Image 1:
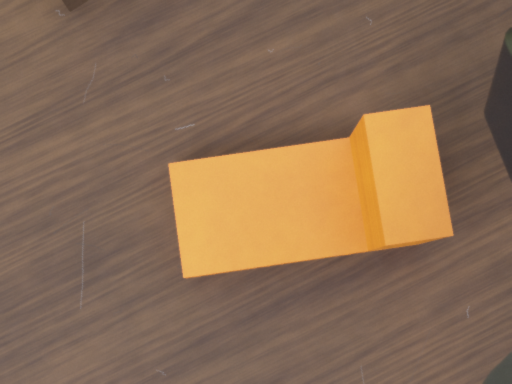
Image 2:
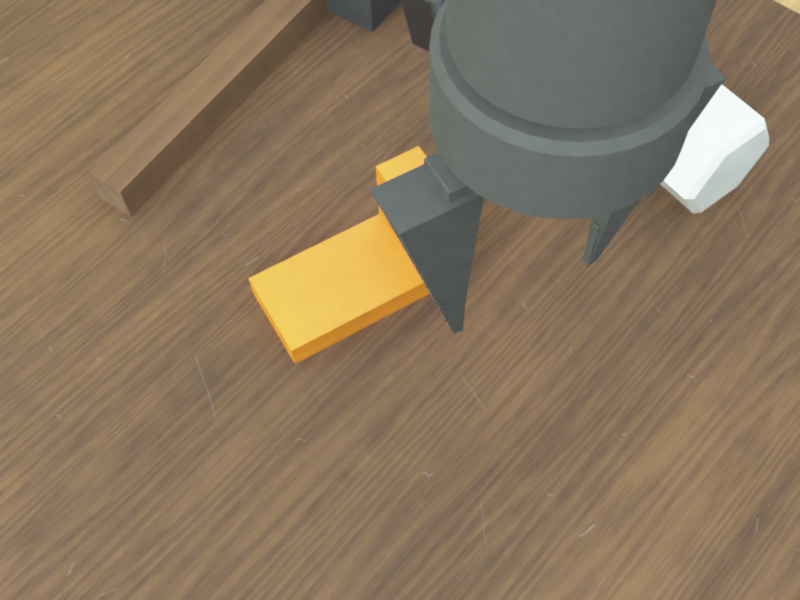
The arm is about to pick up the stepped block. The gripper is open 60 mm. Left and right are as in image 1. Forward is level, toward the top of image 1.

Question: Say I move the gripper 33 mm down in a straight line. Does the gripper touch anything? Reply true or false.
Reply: false
